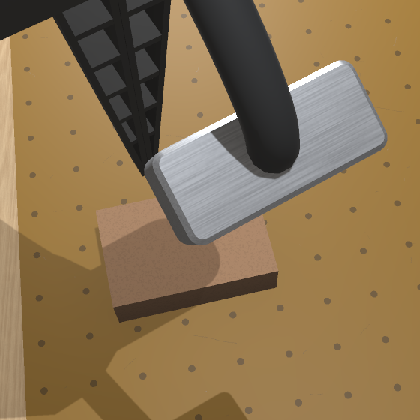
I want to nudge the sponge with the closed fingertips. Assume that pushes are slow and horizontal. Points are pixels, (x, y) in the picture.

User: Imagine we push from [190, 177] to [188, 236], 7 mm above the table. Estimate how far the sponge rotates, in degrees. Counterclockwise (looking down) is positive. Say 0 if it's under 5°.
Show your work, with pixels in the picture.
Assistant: In the picture, it goes mostly down.
The center of mass is at [186, 249]. Projected to the push's height, it's at [187, 254].
The push's line passes through the center of mass.
Pushing down, through the center of mass, slides it with almost no turn.
Answer: 0
